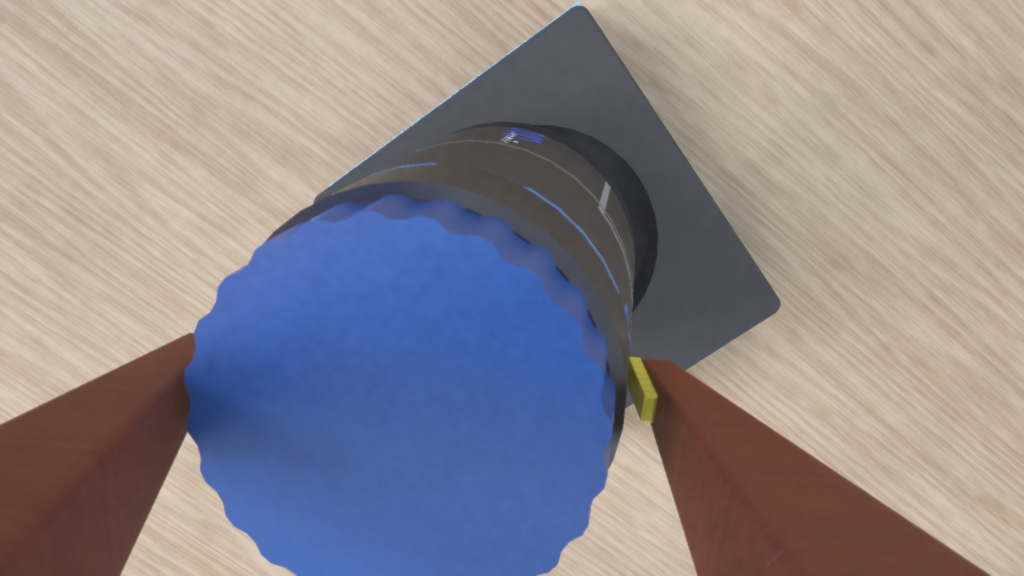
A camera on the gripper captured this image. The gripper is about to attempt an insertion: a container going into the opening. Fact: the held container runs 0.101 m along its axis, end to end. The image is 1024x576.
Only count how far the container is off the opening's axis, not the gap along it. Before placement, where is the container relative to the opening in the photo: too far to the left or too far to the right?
It's too far to the left.
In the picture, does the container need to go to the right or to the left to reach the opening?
It needs to go to the right.
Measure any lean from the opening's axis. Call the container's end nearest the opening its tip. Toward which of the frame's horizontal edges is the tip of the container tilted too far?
Toward the top edge
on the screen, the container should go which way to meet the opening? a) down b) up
a
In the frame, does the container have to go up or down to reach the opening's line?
It has to go down in the frame.
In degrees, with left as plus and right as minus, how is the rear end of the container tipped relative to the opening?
+7°
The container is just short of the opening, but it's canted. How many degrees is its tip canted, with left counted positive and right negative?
-7°
